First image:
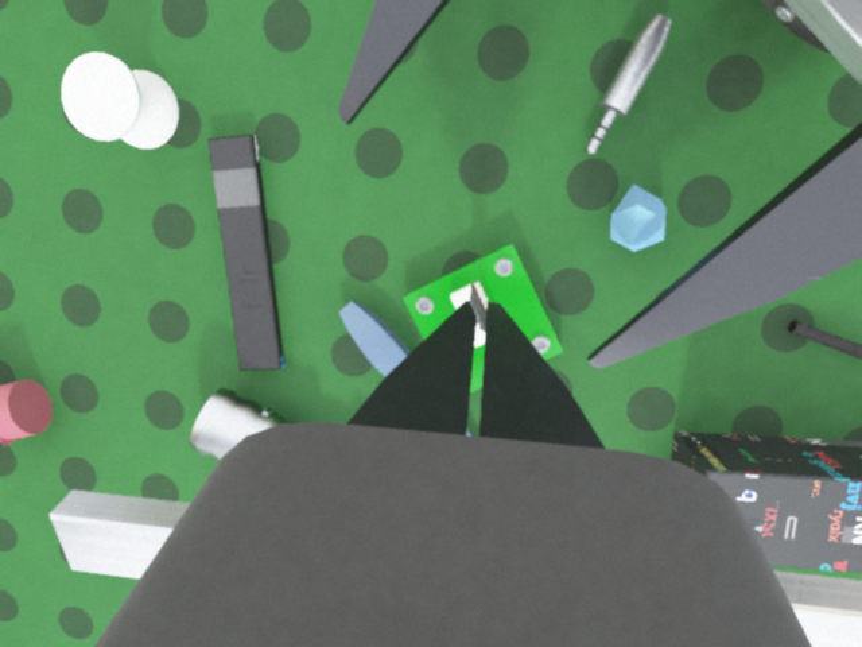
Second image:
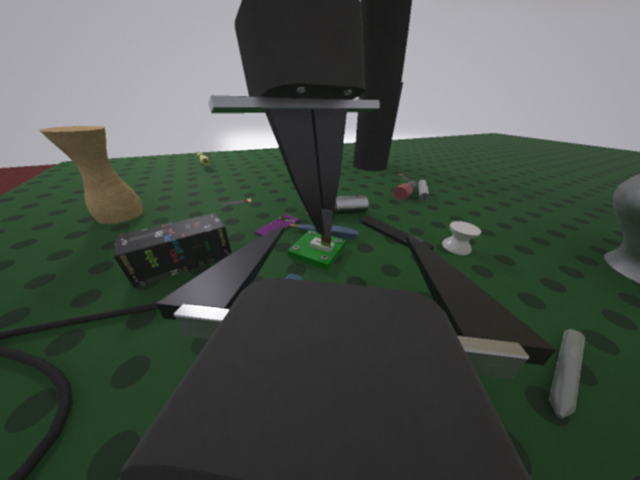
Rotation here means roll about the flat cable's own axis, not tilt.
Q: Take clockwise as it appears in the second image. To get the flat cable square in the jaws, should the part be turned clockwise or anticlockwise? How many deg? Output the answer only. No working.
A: clockwise, 29.1°
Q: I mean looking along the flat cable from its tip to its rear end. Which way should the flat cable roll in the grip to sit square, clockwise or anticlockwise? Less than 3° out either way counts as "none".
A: anticlockwise
